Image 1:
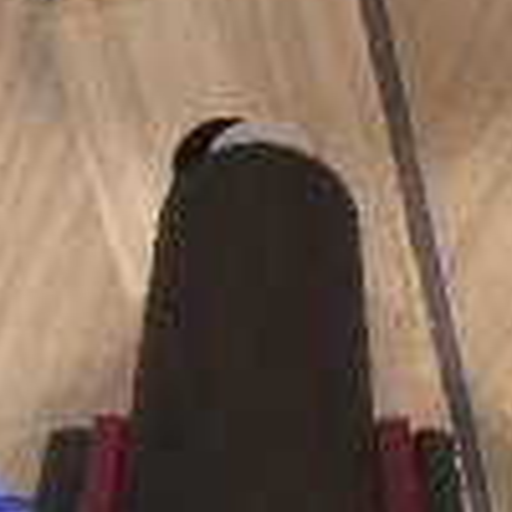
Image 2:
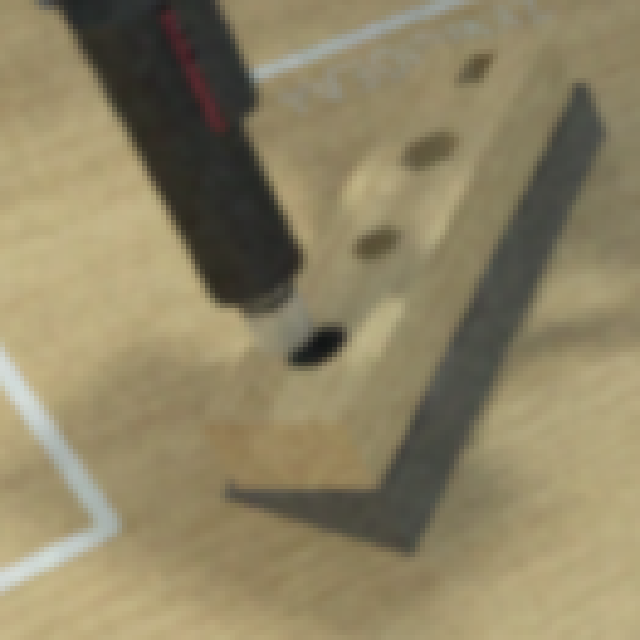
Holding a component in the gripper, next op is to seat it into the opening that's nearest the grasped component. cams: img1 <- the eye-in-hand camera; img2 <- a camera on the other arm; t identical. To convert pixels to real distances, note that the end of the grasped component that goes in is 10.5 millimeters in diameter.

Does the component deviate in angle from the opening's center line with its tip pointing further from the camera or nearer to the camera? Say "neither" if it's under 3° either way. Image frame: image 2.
neither

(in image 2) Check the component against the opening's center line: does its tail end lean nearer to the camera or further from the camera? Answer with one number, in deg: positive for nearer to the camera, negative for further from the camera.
-1

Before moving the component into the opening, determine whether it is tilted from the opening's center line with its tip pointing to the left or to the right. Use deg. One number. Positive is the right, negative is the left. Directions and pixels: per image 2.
-2

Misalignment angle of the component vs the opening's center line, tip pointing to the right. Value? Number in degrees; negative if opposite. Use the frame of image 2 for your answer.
-2

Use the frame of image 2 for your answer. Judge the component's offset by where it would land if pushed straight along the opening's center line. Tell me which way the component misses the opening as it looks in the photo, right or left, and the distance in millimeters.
Left, 4 millimeters

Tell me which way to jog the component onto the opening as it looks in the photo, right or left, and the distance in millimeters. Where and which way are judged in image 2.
Right, 4 millimeters
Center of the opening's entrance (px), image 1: (231, 173)
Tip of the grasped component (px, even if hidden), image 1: (261, 166)
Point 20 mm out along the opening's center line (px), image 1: (224, 265)
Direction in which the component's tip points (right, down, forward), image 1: [0.00, -0.46, 0.89]
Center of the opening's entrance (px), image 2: (317, 347)
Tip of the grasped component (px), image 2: (286, 336)
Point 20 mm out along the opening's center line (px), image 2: (270, 258)
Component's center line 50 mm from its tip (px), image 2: (167, 91)
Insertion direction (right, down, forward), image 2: [0.36, 0.75, 0.55]
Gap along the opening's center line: 4 mm
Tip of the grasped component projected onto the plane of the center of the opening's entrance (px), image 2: (296, 355)
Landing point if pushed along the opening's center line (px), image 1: (261, 148)

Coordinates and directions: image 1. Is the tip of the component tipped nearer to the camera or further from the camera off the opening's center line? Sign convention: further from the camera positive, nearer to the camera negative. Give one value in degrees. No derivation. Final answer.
-2

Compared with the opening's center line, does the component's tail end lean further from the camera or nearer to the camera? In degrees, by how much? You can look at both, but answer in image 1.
Further, 2°

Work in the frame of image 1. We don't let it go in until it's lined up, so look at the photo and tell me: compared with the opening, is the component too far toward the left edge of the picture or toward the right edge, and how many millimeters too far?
Toward the right edge, 3 mm

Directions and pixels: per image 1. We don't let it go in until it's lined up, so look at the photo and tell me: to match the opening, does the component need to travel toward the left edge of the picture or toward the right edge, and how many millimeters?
Toward the left edge, 3 mm
